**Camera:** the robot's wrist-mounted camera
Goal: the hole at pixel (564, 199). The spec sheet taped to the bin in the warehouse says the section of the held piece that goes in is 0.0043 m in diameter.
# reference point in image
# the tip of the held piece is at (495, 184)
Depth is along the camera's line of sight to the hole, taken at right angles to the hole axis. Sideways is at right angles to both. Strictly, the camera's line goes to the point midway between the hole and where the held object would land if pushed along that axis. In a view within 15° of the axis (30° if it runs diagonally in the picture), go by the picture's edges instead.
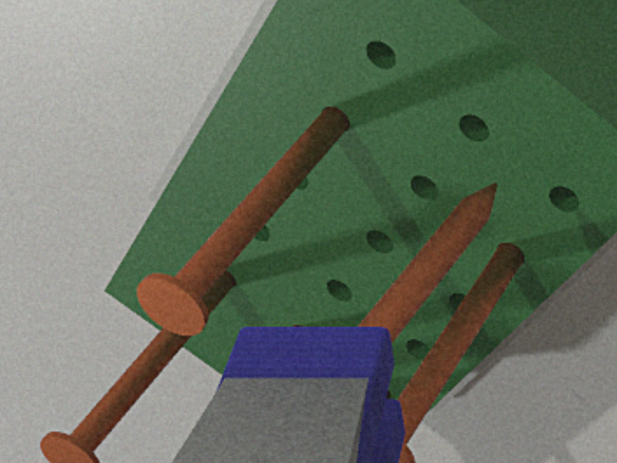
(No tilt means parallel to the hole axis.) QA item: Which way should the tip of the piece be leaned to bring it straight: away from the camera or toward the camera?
The tip should be leaned 4° toward the camera.
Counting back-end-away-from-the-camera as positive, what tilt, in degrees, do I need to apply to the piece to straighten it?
4 degrees
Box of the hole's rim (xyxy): [549, 186, 579, 212]
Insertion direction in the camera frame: [0.32, -0.63, 0.71]
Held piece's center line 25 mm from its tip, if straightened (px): (410, 307)
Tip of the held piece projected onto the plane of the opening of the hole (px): (530, 134)
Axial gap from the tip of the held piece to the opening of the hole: 12 mm
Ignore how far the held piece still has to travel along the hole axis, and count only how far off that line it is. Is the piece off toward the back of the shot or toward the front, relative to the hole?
Toward the front
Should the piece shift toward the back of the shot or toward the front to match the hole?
Toward the back
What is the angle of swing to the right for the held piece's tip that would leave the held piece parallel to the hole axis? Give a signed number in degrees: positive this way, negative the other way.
-2
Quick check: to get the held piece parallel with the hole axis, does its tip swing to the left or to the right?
Left
